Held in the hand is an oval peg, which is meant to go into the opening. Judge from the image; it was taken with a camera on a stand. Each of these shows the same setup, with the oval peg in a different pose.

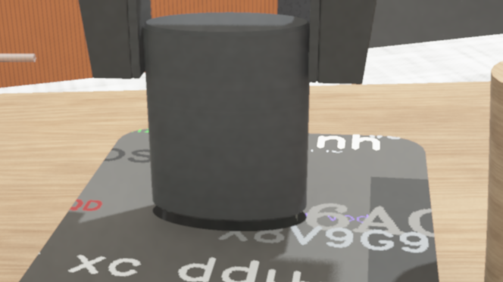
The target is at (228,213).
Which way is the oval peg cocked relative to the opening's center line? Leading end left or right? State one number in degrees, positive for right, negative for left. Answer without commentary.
0
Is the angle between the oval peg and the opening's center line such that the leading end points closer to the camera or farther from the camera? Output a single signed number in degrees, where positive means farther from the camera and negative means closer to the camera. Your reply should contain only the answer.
0
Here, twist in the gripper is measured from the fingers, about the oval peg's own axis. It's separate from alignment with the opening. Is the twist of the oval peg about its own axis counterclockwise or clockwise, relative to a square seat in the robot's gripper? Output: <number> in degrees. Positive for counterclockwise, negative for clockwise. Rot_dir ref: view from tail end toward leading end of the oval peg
0
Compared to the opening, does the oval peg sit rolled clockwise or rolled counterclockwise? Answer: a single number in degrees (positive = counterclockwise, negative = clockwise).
0
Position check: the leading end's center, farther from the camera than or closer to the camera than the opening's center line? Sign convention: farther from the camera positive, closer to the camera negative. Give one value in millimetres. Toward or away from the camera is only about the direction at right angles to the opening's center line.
0.0
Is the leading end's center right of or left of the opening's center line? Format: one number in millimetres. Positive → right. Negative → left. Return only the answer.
0.0
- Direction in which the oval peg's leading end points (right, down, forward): [0.06, 0.90, 0.43]

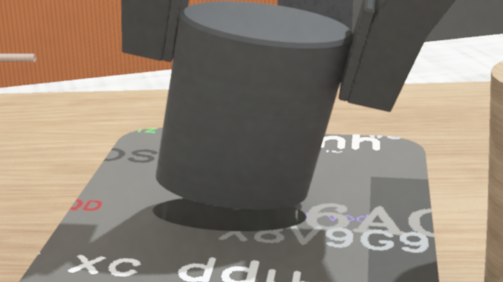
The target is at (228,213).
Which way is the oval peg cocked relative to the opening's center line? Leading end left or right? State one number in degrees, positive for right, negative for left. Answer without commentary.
-10
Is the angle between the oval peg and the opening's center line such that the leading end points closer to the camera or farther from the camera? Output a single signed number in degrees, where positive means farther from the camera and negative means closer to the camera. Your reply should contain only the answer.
13
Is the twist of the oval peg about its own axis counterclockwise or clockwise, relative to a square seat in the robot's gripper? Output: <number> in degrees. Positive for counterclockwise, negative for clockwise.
12
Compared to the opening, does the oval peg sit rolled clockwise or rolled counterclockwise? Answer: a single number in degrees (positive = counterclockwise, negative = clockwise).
12
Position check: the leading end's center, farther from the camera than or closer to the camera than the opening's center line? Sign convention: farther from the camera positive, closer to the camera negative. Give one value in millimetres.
3.5
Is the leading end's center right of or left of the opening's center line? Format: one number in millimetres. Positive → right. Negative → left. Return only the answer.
0.8
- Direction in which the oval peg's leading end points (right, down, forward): [-0.11, 0.77, 0.63]

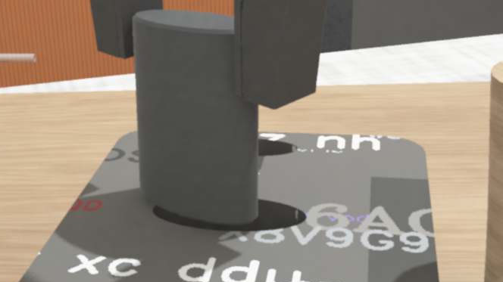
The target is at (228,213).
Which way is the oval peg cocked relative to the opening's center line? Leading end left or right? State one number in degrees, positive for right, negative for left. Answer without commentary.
-1
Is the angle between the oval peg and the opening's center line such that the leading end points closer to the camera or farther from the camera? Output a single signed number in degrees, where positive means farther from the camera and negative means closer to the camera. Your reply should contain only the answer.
-4
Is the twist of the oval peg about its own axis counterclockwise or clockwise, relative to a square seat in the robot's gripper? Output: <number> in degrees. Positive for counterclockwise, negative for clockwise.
0
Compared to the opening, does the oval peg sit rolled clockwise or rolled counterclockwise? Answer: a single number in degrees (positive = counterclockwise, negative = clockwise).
-36
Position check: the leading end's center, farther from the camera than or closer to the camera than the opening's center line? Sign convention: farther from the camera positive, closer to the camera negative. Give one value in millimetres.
2.7
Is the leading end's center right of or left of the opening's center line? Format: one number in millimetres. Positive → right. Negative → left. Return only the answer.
-7.7
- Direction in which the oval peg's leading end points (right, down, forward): [0.04, 0.93, 0.36]

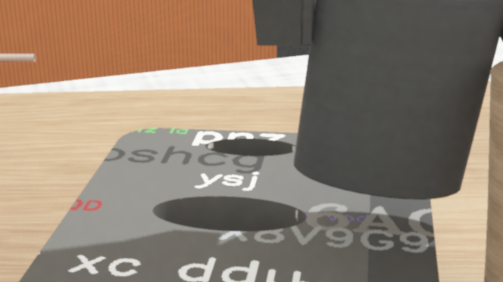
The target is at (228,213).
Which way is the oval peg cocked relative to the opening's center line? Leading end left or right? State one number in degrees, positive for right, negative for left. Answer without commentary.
-6
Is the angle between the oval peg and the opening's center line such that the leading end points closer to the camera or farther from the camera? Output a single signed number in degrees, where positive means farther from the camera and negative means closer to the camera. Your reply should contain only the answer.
5
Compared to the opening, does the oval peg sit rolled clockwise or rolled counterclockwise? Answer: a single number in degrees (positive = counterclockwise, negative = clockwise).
0
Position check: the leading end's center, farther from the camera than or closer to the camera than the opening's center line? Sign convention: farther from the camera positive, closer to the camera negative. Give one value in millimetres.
-2.5
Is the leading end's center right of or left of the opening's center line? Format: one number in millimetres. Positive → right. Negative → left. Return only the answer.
33.8
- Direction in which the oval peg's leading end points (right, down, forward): [-0.03, 0.85, 0.52]

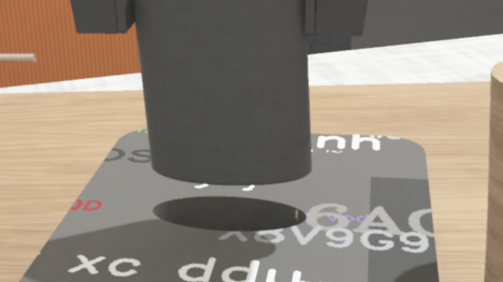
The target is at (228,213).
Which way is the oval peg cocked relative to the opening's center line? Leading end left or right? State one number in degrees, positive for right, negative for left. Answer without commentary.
3
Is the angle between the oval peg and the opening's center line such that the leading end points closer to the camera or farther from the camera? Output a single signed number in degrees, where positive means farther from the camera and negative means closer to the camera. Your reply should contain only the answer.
-2
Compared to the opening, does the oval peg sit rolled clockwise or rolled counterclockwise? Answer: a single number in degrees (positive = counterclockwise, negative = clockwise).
-8
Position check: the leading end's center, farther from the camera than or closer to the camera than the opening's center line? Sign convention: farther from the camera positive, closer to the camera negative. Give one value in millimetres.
-8.5
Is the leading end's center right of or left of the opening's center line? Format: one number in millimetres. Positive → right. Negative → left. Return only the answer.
0.5
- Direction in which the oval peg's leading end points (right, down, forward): [0.11, 0.91, 0.40]
